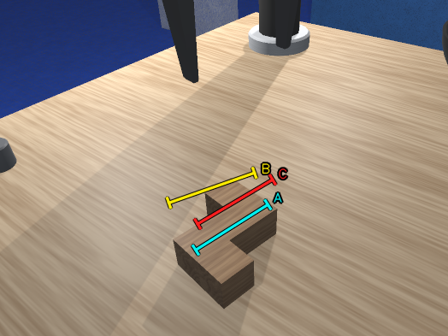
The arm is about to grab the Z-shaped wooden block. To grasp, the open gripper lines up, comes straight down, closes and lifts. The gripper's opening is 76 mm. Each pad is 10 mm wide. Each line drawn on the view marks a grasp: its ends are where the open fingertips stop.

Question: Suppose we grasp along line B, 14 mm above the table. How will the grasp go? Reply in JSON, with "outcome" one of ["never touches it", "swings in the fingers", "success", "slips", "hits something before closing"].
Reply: {"outcome": "never touches it"}
